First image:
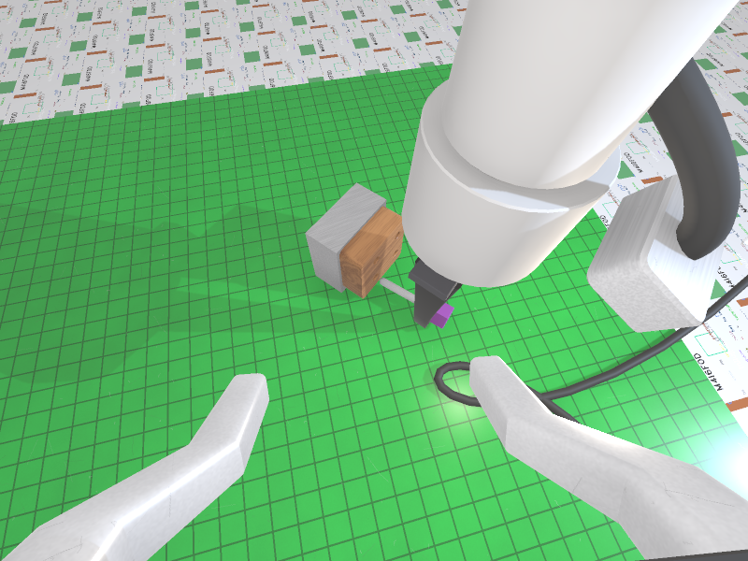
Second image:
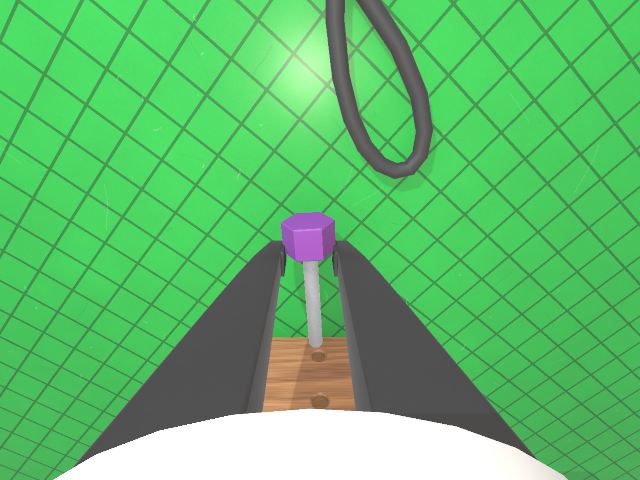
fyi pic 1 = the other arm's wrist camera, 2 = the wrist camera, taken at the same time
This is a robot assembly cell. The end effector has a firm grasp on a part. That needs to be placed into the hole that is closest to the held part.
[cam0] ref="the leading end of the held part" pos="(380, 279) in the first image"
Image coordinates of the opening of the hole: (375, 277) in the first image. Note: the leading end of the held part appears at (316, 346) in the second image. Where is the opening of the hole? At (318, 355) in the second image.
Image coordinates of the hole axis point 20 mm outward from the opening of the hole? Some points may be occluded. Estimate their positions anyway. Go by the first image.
(395, 289)

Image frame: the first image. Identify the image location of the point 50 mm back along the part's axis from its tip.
(431, 308)

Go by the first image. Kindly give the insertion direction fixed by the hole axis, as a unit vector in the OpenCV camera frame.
[-0.81, -0.52, 0.26]

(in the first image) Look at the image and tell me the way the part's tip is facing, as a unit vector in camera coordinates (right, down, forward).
[-0.84, -0.48, 0.24]

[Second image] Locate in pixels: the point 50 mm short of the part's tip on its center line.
(309, 254)

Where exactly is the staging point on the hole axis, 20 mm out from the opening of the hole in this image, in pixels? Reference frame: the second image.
(319, 322)

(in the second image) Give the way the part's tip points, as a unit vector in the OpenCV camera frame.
[0.05, 0.90, 0.42]

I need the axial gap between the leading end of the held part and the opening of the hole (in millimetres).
4 mm

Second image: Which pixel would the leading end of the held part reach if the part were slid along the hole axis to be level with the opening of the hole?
(315, 351)

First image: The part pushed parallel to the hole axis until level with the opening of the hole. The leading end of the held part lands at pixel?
(376, 277)

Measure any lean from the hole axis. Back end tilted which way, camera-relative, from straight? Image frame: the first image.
Away from the camera.

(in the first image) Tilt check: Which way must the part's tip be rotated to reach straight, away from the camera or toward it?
The tip must be rotated 2° away from the camera.

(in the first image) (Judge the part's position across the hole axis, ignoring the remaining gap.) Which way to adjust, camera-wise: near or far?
Near.

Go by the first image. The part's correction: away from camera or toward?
Toward the camera.

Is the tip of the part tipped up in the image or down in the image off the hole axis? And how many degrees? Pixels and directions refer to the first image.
down, 3 degrees

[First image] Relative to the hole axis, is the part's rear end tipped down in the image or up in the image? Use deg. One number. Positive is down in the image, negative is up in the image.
-3
